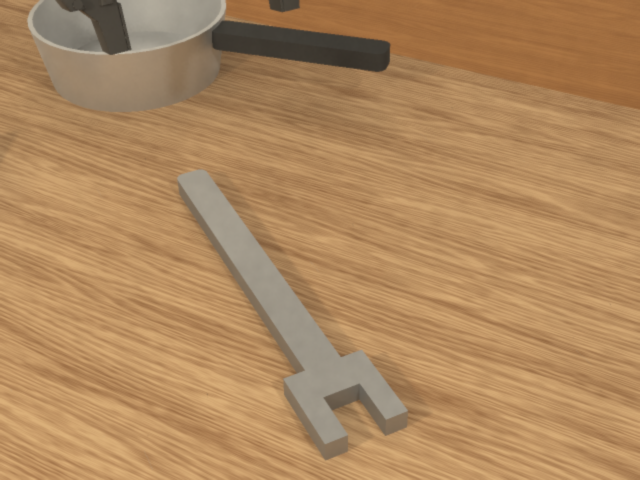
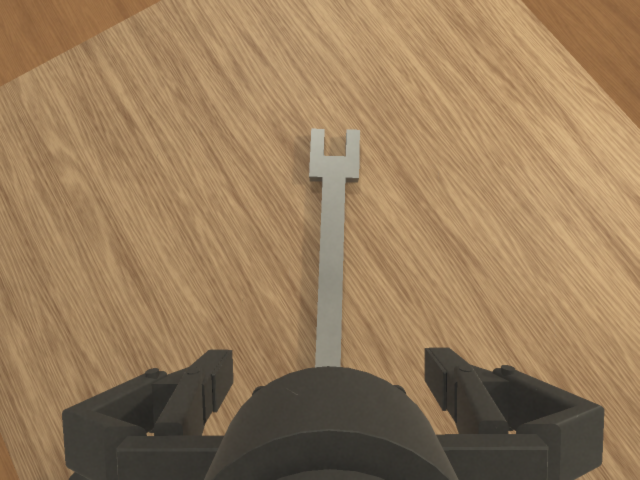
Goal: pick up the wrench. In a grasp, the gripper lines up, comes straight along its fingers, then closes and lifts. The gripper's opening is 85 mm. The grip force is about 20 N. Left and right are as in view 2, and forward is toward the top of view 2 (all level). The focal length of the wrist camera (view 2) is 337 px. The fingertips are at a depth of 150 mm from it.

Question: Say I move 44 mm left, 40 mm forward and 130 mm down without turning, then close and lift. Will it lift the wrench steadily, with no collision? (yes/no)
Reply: no

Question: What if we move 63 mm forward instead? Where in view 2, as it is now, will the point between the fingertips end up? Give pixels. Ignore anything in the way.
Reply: [327, 227]

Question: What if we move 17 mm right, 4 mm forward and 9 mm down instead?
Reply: [363, 352]

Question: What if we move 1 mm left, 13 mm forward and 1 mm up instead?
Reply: [325, 335]

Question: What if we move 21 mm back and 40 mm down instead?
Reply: [328, 392]
